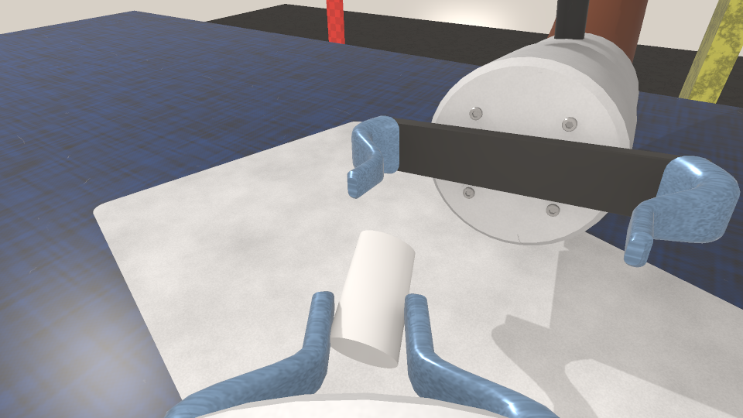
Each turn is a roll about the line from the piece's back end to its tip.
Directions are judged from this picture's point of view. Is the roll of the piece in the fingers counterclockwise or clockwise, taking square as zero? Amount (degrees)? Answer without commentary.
clockwise, 19°
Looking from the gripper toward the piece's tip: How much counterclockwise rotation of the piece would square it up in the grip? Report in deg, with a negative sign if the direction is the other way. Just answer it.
19
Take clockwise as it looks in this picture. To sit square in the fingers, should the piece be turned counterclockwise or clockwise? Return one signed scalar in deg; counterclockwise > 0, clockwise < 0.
19
